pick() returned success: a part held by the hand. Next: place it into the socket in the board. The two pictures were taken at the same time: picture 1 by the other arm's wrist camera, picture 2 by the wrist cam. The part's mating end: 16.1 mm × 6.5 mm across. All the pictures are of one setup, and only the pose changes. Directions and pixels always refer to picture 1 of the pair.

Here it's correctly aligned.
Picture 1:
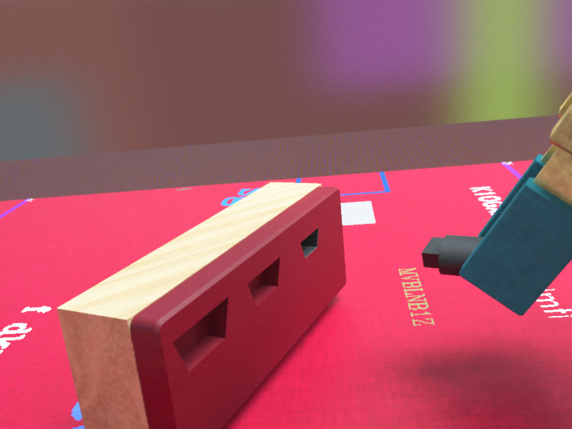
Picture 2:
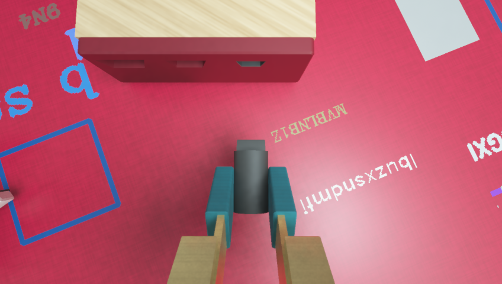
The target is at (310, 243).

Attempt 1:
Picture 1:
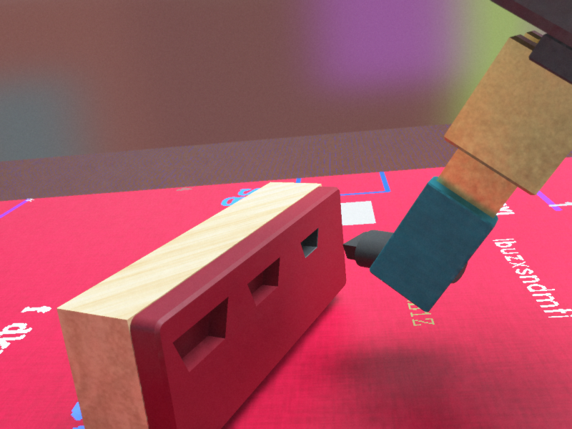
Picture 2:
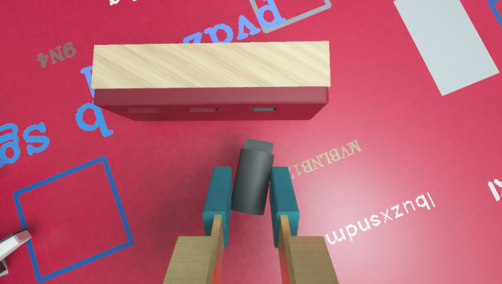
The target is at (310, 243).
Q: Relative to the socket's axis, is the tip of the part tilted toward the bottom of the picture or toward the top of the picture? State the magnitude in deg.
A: 4 degrees up
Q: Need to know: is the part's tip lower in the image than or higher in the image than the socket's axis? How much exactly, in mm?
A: 0.5 mm higher
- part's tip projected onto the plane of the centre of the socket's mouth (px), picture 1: (307, 242)
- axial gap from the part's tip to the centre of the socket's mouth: 19.0 mm

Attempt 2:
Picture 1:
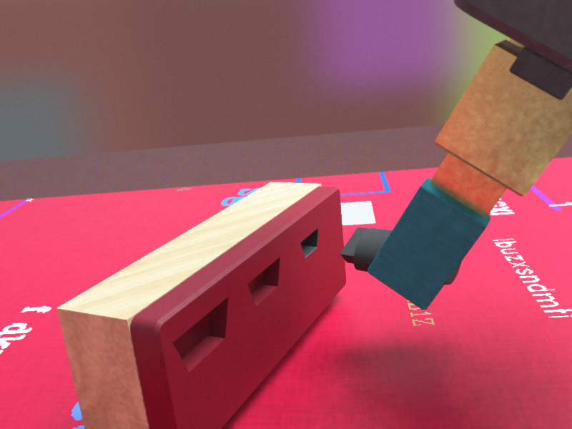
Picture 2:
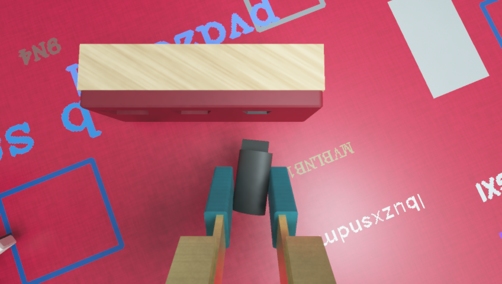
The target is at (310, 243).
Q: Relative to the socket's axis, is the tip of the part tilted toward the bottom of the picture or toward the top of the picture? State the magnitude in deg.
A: 3 degrees up
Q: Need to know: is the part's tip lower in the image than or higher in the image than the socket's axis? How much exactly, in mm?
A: 0.1 mm higher
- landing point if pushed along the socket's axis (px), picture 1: (310, 243)
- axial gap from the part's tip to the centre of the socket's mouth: 16.5 mm

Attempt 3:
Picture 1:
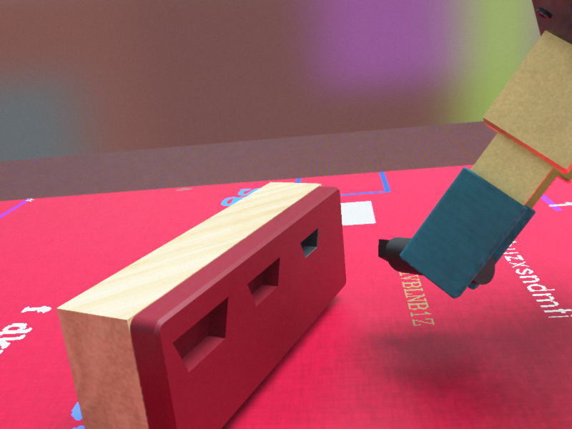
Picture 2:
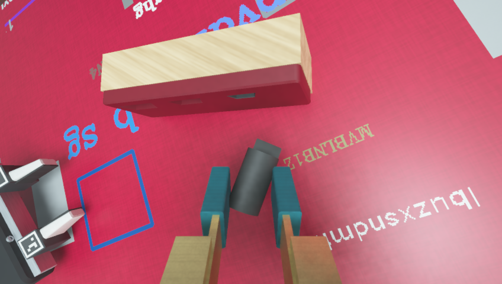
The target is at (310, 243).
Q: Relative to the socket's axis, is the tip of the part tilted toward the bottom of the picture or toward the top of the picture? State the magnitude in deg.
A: 2 degrees up
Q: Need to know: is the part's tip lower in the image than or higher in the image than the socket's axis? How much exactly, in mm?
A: 1.2 mm lower
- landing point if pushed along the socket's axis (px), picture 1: (324, 248)
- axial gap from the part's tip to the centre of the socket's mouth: 27.0 mm
